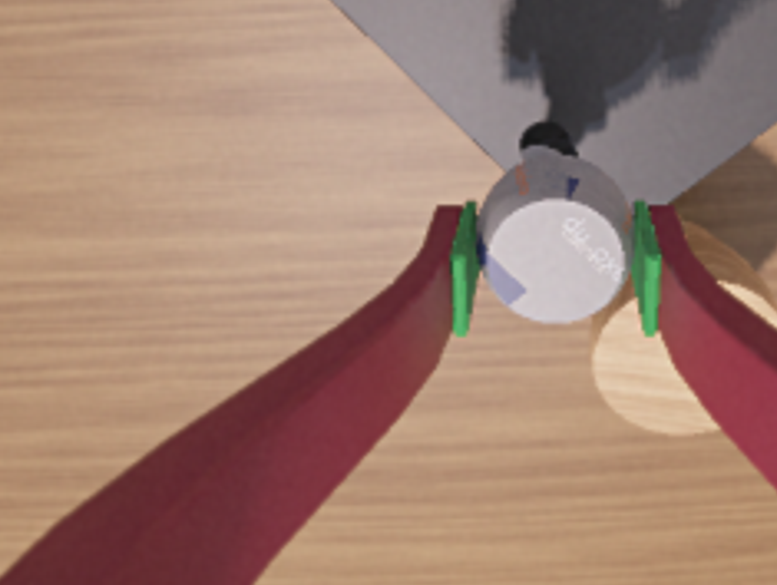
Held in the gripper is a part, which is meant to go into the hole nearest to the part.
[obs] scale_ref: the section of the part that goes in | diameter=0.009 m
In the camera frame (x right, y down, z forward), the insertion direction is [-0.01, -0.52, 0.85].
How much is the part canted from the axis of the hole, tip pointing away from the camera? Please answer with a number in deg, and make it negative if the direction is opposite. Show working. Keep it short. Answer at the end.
Tip at (555, 159)
30 mm back along its center line: (555, 218)
If it were straight, that would be at (557, 239)
The difference has a component of 19.8 px towards the camera
At about 5.44 px/mm, that's 19.8 / 5.44 = 3.6 mm
Its tail end leans asin(3.6 / 30) = 7° that way, so its tip points away from the camera
=> 7
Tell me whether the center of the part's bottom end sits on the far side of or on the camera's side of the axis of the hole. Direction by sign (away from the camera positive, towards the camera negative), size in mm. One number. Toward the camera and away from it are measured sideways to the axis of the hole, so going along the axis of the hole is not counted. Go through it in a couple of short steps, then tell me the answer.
Tip at (555, 159), hole at (545, 144)
Gap along the axis ≈ 6.9 mm
Pushed straight in, it lands at (555, 145)
Its miss has a component of 0.2 px away from the camera
Scale that way ≈ 4.63 px/mm
Offset = 0.2 / 4.63 = 0.0 mm
=> 0.0
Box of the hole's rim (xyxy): [520, 122, 569, 166]
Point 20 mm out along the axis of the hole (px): (545, 190)
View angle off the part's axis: 18°
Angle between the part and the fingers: 0°
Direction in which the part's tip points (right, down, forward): [0.00, -0.41, 0.91]
